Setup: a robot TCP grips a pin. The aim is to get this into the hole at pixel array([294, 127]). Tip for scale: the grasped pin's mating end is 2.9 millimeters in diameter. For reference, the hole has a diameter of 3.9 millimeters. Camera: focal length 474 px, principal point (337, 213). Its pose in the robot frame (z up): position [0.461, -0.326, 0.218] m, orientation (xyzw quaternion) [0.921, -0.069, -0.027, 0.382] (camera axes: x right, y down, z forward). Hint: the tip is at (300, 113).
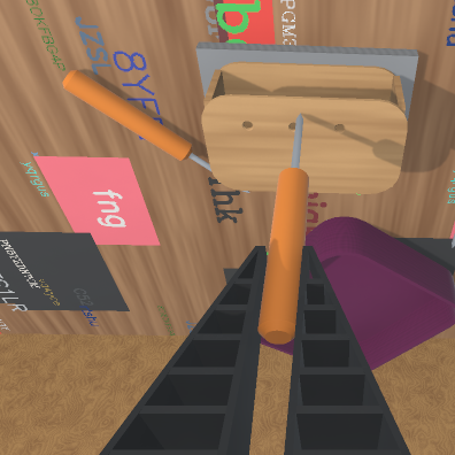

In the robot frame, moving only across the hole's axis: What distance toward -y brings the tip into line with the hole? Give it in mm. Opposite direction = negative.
6.4
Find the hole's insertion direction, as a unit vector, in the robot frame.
[0.00, 0.00, -1.00]
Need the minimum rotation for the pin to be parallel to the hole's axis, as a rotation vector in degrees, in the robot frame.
[0, 0, 0]
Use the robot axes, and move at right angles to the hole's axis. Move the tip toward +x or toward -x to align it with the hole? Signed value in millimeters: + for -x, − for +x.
4.1
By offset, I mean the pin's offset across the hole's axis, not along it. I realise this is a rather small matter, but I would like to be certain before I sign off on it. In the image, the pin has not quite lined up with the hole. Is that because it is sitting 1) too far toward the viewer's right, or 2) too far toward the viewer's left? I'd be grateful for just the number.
1
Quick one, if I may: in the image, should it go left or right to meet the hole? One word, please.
left
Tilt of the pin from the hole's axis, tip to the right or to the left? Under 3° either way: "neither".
neither
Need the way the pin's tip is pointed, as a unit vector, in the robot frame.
[0.00, 0.00, -1.00]
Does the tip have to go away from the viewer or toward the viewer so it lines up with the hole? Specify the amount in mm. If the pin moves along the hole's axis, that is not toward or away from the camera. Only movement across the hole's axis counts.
away, 7.3 mm
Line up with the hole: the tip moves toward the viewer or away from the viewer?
away
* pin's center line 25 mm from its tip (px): (296, 150)
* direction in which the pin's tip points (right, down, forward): [0.00, -0.71, 0.71]
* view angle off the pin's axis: 33°
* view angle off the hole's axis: 35°
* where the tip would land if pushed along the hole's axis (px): (300, 113)
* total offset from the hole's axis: 7.6 mm
